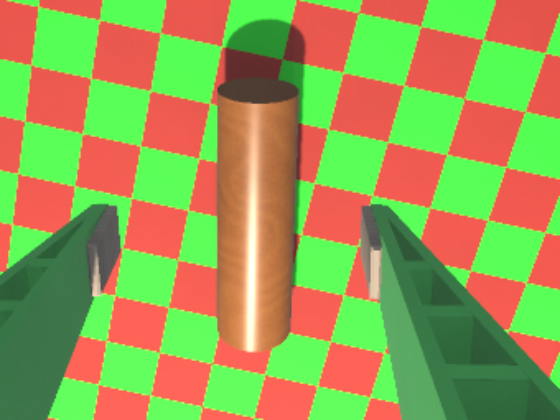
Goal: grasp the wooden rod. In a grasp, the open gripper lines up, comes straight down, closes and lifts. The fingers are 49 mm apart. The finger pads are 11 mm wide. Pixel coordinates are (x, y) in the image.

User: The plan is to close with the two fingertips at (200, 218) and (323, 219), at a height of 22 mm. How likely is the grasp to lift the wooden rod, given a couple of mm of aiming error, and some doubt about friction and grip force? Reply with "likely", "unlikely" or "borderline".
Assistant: borderline
